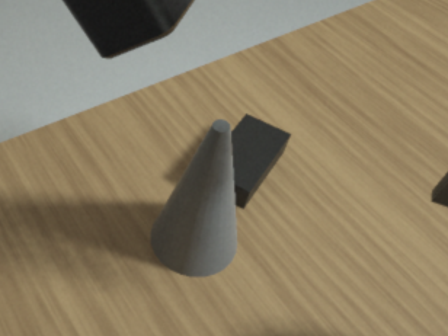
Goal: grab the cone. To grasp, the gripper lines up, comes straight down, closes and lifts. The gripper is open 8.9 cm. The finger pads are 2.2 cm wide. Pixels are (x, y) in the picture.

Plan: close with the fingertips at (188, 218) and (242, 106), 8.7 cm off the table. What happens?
It's held firmly, and lifts cleanly.
